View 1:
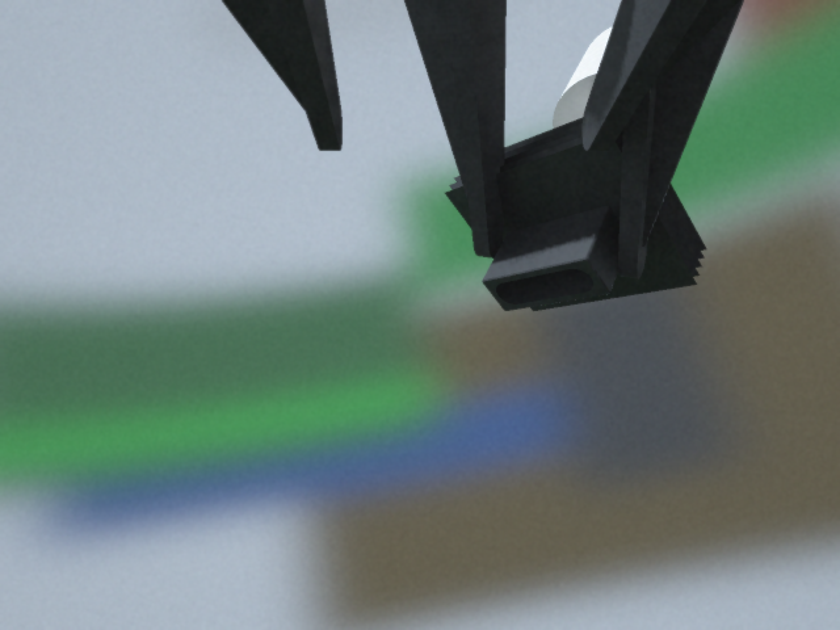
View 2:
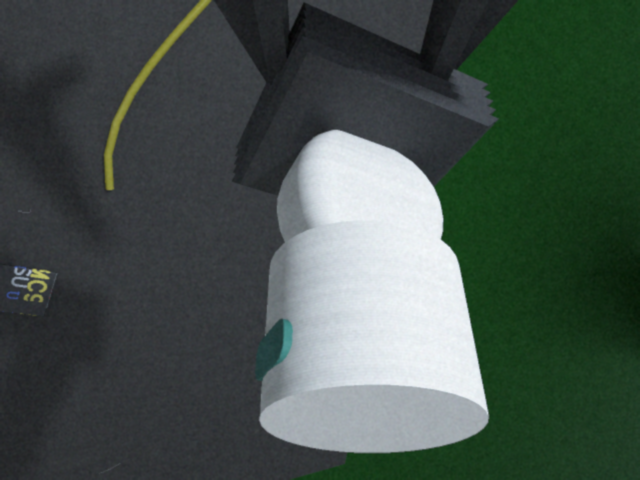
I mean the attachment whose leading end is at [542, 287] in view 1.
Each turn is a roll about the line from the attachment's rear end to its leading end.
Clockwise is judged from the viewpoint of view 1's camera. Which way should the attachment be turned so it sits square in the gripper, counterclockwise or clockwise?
Clockwise
